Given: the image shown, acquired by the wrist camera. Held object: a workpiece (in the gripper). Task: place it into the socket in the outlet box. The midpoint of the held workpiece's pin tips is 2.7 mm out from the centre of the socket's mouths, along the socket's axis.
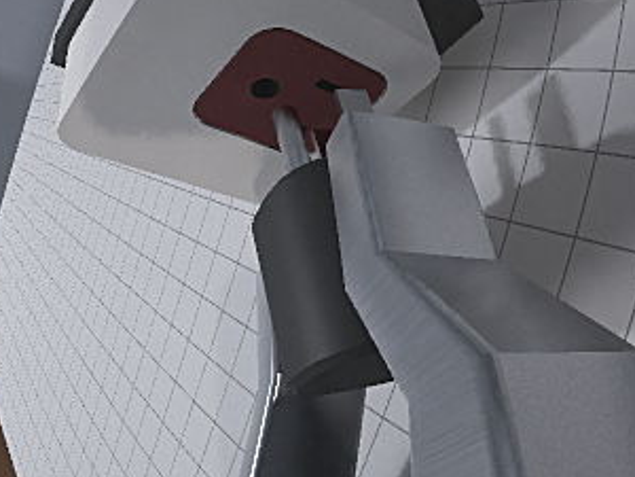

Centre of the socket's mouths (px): [290, 99]
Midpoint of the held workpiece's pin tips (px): [312, 111]
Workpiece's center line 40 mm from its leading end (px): [371, 312]
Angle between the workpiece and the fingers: 12°
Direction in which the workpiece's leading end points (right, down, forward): [-0.17, -0.87, 0.47]
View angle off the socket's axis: 49°
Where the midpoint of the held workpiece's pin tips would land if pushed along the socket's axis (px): [310, 100]
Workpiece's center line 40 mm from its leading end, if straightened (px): [345, 308]
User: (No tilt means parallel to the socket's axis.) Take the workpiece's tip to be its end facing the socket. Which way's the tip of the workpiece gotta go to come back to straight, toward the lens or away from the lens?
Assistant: Away
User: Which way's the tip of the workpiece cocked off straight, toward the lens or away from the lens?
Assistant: Toward
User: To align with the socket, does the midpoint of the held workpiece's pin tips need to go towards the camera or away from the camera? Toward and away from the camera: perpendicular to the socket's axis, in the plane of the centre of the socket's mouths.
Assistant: Towards
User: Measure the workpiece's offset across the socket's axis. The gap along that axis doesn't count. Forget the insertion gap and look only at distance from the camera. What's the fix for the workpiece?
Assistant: Move it toward the camera.
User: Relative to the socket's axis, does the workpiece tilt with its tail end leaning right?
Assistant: Yes
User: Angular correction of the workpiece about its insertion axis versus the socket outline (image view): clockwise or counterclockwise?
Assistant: clockwise
